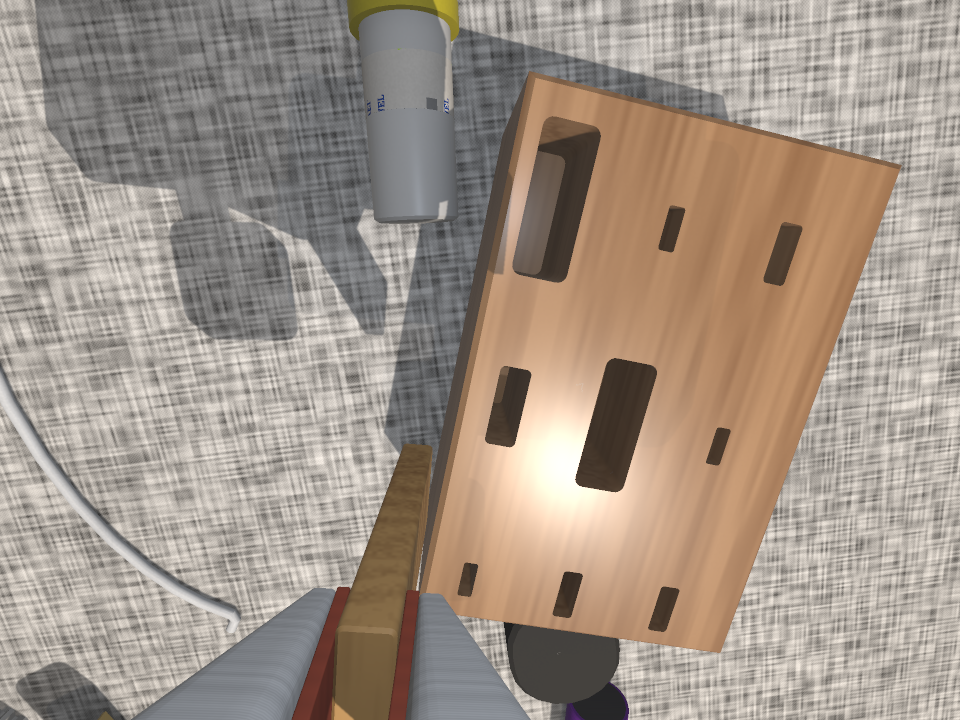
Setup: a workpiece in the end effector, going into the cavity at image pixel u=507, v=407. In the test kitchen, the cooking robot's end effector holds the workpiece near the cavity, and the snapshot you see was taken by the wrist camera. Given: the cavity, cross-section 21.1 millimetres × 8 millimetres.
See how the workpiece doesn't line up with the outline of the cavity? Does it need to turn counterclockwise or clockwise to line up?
clockwise
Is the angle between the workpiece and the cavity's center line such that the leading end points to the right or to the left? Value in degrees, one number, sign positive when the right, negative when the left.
1
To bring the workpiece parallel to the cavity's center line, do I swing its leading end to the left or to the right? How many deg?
left, 1 degree
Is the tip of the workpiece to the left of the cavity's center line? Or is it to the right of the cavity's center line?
left
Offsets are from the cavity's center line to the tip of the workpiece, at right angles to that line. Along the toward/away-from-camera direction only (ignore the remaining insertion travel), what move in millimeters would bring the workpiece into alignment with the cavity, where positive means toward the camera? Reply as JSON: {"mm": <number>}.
{"mm": 16}
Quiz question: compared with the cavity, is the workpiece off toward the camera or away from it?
Away from it
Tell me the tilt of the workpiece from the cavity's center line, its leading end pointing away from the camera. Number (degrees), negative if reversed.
3
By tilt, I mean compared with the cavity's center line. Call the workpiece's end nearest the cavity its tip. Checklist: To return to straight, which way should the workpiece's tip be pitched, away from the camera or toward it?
The tip should be pitched 3° toward the camera.
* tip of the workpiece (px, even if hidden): x=415, y=483
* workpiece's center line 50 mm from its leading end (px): x=380, y=626
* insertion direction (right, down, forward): [-0.05, -0.22, 0.97]
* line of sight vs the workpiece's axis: 24 degrees
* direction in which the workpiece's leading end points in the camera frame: [-0.03, -0.17, 0.99]
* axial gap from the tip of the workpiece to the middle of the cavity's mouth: 7 mm
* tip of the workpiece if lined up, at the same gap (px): x=510, y=416
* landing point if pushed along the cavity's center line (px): x=417, y=470
